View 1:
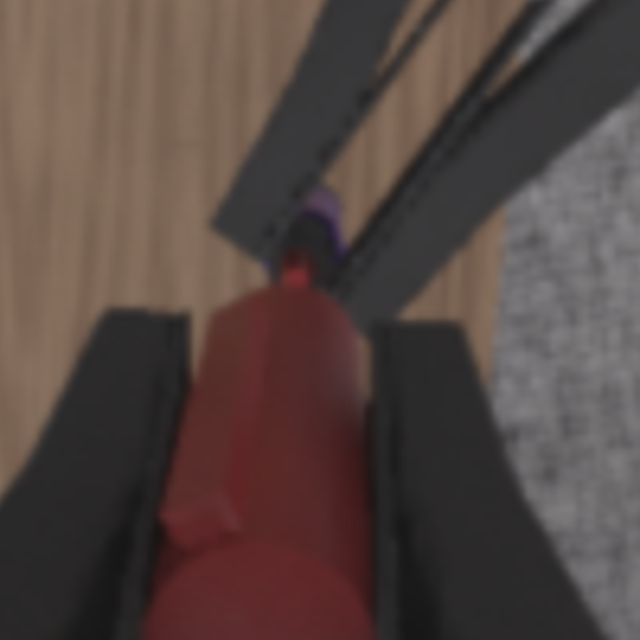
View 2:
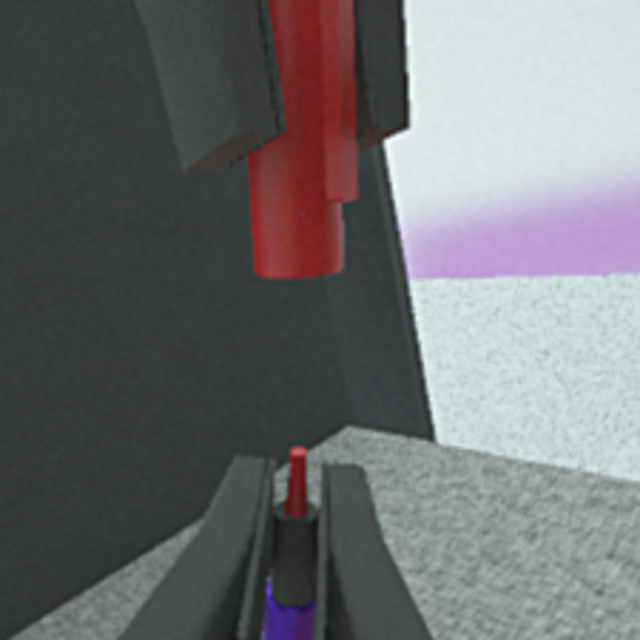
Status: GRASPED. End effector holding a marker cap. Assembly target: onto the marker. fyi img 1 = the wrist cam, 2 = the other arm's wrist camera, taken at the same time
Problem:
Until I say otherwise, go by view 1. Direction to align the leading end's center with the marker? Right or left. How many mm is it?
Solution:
0.3 mm right
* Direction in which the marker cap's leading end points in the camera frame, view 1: [0.08, -0.20, 0.98]
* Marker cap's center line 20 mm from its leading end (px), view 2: [292, 121]
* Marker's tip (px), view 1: [296, 280]
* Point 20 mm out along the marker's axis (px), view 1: [291, 311]
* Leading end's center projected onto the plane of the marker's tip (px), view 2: [292, 444]
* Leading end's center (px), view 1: [285, 355]
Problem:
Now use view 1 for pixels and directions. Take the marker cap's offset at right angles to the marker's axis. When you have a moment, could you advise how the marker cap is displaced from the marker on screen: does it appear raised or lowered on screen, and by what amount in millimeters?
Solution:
Lowered, 2.4 mm
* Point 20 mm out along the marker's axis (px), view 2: [304, 328]
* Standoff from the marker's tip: 27.6 mm
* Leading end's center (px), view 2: [298, 272]
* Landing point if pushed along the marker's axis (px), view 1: [293, 304]
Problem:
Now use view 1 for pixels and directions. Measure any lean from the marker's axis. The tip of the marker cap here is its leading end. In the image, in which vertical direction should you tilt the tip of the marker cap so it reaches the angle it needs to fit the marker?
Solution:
Down
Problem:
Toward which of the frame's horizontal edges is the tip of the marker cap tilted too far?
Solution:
Toward the top edge
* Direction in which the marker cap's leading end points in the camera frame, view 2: [0.06, 0.96, 0.27]
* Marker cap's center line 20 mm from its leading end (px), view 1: [276, 451]
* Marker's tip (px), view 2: [298, 451]
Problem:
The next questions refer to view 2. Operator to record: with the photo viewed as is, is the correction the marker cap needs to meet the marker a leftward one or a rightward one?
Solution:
Rightward
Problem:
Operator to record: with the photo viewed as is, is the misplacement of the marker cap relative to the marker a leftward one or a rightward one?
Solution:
Leftward
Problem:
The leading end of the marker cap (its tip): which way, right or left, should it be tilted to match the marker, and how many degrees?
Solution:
Left, 5°
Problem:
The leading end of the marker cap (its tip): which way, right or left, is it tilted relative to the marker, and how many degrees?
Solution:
Right, 5°
